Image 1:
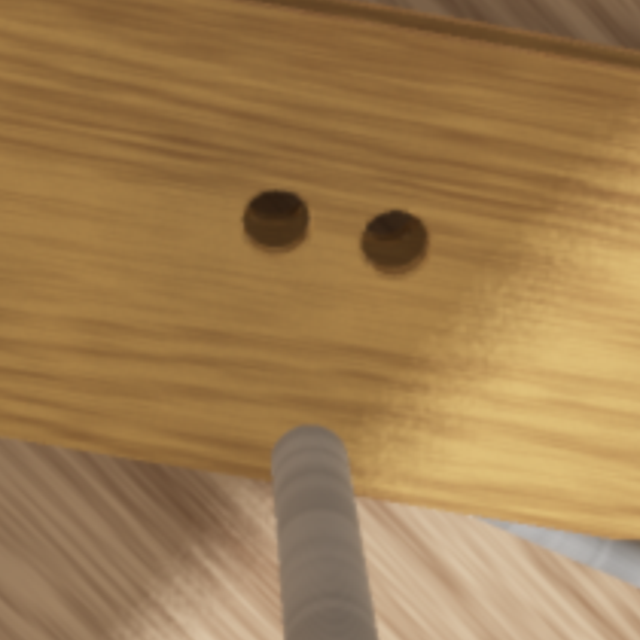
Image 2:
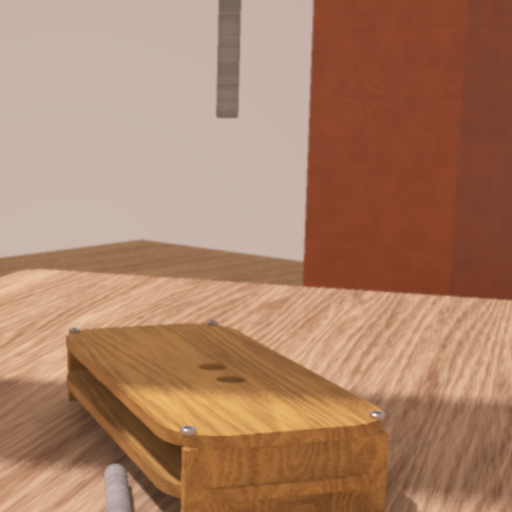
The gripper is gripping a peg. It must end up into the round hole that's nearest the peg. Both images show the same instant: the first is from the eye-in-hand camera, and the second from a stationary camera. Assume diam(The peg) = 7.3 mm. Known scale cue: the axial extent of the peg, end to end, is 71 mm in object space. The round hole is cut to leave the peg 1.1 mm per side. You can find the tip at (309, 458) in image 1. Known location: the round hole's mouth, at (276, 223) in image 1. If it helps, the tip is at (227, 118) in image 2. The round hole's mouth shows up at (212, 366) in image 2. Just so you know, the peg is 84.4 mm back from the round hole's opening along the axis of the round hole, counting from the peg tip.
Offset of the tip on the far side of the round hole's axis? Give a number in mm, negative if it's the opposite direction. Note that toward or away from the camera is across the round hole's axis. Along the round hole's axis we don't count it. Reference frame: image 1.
-3.4
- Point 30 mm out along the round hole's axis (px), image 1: (284, 296)
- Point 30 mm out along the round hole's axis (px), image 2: (214, 280)
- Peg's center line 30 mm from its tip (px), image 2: (229, 24)
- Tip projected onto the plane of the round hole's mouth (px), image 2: (221, 365)
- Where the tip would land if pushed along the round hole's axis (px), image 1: (278, 200)
